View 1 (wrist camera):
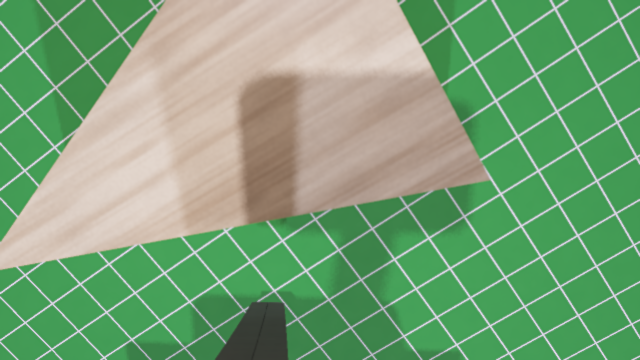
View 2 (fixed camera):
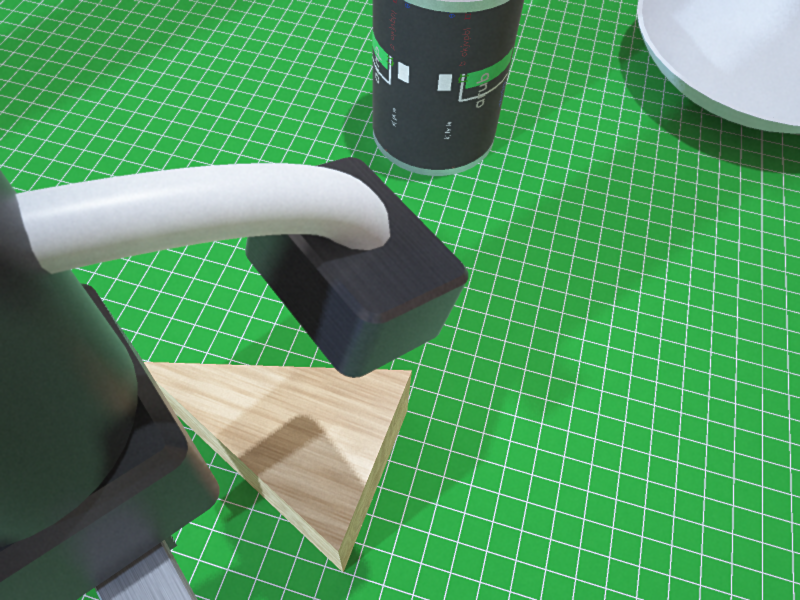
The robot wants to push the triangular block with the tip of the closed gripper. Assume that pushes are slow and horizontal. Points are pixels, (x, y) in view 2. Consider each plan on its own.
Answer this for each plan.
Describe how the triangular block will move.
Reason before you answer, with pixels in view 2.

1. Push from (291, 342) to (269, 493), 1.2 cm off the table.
Center of mass: (299, 441)
Looking along the push, its line passes 1.1 cm right of the center of mass.
Pushing on the right turns it counterclockwise.
Answer: It slides, and turns counterclockwise by about 45° (seen from above).

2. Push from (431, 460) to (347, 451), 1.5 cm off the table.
Center of mass: (299, 441)
The line of the push goes through the center of mass.
That leaves almost no lever to turn it.
Answer: It slides along with almost no turn.

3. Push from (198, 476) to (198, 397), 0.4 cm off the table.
Center of mass: (299, 441)
Looking along the push, its line passes 4.4 cm left of the center of mass.
Pushing on the left turns it clockwise.
Answer: It slides, and turns clockwise by about 15° (seen from above).

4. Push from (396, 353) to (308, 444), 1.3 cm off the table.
Center of mass: (299, 441)
Looking along the push, its line passes 0.1 cm left of the center of mass.
The fingertip meets that side 39° from head-on, so it slides along it, and the force ends up left of the center of mass.
That turns it clockwise.
Answer: It slides, and turns clockwise by about 25° (seen from above).

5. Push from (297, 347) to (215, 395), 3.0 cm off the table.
Center of mass: (299, 441)
Looking along the push, its line passes 3.4 cm right of the center of mass.
Pushing on the right turns it counterclockwise.
Answer: It slides, and turns counterclockwise by about 15° (seen from above).

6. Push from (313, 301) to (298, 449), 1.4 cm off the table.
Center of mass: (299, 441)
Looking along the push, its line passes 0.1 cm right of the center of mass.
That leaves almost no lever to turn it.
Answer: It slides along with almost no turn.
